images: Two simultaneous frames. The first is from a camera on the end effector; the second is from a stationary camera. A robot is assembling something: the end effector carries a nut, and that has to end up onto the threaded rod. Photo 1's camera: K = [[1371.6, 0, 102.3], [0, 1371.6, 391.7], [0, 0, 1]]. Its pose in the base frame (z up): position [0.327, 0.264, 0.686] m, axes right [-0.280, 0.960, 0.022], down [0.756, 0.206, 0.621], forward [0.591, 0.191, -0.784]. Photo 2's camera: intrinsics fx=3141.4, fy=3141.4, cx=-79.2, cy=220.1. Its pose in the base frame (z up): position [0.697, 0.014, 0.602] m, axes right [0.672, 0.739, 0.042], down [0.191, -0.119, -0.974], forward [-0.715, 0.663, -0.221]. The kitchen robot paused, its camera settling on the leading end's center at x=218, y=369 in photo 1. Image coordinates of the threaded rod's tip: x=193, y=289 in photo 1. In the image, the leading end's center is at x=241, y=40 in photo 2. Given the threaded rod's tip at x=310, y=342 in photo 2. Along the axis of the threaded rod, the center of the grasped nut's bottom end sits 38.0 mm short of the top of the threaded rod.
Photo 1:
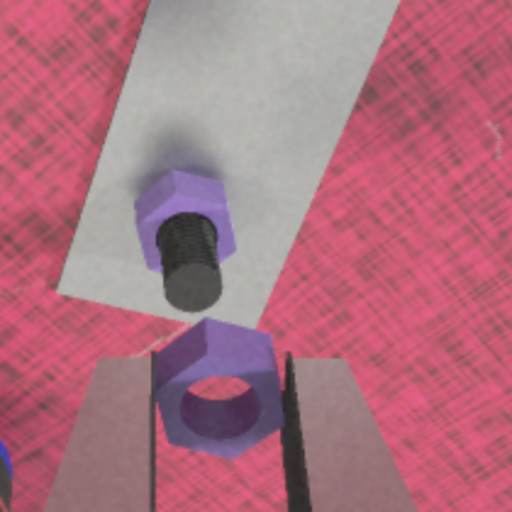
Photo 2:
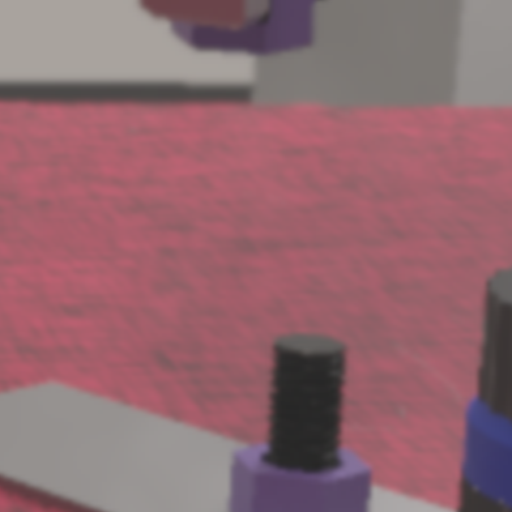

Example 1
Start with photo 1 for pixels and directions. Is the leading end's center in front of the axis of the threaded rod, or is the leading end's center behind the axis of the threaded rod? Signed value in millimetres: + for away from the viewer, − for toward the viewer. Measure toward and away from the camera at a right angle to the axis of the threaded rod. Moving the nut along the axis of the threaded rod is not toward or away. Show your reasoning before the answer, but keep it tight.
Photo 1: leading end at x=218, y=369, threaded rod at x=193, y=289
Photo 2: leading end at x=241, y=40, threaded rod at x=310, y=342
Let g be the gap along the axis, d the offset away from photo 1's camera, and s the offset to the right in photo 1
s ≈ 2.0 mm
In photo 1 it looks 11.2 mm out along the axis: 0.57 g + 0.82 d - 0.01 s = 11.2
In photo 2 it looks 38.0 mm out along the axis: 0.97 g - 0.06 d + 0.24 s = 38.0
Solving: g = 37.9 mm, d = -12.7 mm
=> -12.7

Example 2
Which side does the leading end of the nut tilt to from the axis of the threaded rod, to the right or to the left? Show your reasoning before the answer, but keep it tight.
Leading end at x=218, y=369
10 mm back along its center line: x=220, y=415
If it were straight, that would be at x=225, y=415
The difference has a component of 4.2 px to the left
At about 7.63 px/mm, that's 4.2 / 7.63 = 0.6 mm
Its rear end leans asin(0.6 / 10) = 3° that way, so its leading end points to the right
=> Right

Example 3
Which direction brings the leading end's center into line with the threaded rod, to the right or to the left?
Left
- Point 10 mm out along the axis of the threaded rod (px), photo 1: x=198, y=325
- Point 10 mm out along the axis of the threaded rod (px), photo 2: x=315, y=267
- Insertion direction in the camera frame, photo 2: [-0.04, 0.97, 0.22]
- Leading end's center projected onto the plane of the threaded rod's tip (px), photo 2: x=222, y=326
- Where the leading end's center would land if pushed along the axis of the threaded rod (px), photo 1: x=197, y=224

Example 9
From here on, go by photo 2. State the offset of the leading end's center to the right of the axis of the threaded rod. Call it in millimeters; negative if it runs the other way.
-11.5

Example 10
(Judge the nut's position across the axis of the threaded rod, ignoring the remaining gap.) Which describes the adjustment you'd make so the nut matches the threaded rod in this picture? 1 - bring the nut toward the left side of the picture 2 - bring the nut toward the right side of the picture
2

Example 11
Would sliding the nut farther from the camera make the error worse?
Yes

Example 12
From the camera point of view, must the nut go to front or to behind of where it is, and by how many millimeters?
To front, 5.2 mm
